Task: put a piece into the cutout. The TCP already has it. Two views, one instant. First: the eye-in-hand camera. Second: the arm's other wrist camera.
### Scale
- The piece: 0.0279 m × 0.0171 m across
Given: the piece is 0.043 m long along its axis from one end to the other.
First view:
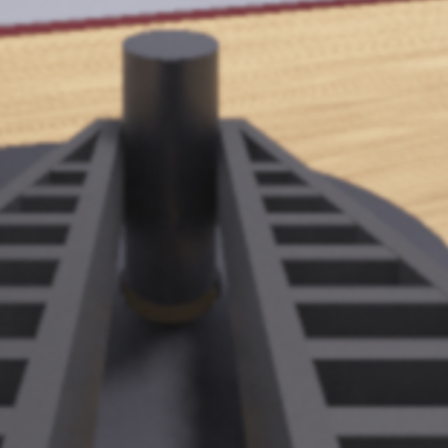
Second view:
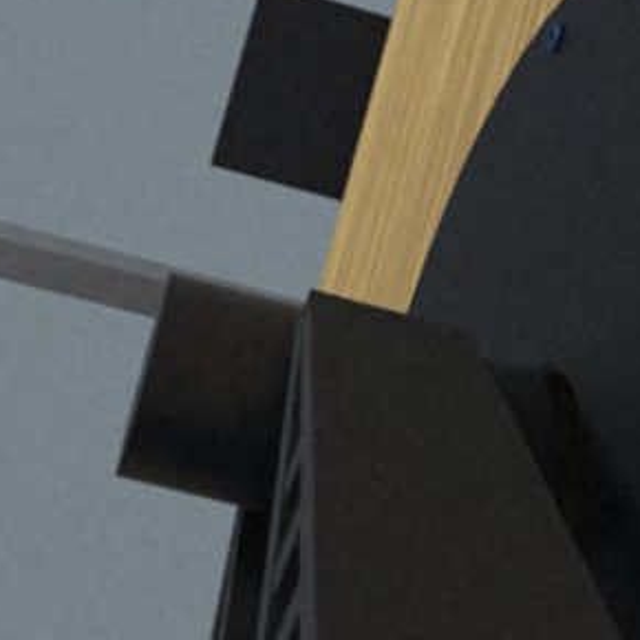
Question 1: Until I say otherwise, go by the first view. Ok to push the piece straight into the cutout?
Yes. It's lined up and straight, so slide it straight in.
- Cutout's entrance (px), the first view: (170, 280)
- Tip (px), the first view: (170, 269)
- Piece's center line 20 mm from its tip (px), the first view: (170, 166)
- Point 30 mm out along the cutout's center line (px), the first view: (170, 124)
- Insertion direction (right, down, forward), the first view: [0.00, 0.97, 0.23]
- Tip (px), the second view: (524, 465)
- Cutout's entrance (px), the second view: (543, 470)
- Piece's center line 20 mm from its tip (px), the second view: (349, 420)
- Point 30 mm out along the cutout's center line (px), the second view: (279, 403)
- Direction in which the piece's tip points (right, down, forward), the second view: [0.95, 0.27, 0.13]
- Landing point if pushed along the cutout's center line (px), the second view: (543, 470)
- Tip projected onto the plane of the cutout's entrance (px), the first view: (170, 280)
